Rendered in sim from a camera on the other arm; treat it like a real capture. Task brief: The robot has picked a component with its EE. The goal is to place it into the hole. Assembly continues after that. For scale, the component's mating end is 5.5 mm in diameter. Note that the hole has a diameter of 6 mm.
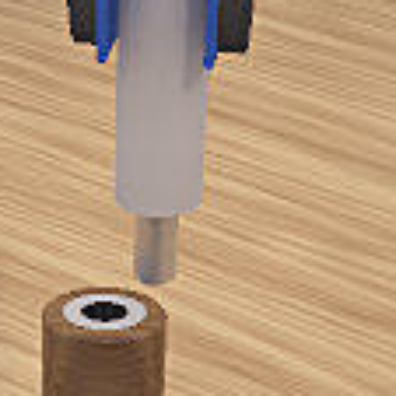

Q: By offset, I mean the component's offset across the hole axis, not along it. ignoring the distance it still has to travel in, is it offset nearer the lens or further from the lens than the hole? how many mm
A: further from the lens, 4.8 mm
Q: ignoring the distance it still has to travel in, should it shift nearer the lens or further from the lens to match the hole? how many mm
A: nearer the lens, 4.8 mm
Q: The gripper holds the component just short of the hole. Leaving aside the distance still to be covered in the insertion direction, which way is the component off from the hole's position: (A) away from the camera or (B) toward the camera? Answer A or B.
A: A
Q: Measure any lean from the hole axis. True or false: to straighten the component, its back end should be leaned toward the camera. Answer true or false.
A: false
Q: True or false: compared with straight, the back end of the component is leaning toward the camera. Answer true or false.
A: true
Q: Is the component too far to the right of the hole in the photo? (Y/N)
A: Y
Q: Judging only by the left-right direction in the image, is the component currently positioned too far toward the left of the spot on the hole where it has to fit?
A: No
